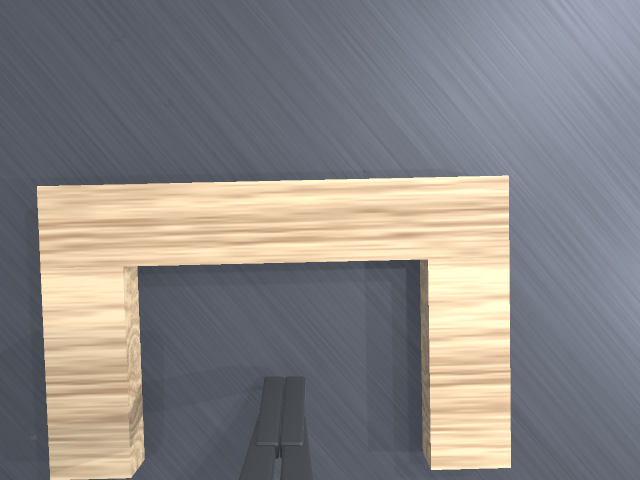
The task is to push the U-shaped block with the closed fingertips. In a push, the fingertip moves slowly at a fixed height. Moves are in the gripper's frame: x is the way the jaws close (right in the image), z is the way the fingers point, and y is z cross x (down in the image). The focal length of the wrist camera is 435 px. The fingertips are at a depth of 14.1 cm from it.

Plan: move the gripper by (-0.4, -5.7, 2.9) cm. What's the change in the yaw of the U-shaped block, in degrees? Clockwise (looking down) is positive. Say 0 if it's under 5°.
0

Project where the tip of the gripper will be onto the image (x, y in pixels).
(271, 184)

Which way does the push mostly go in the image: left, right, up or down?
up
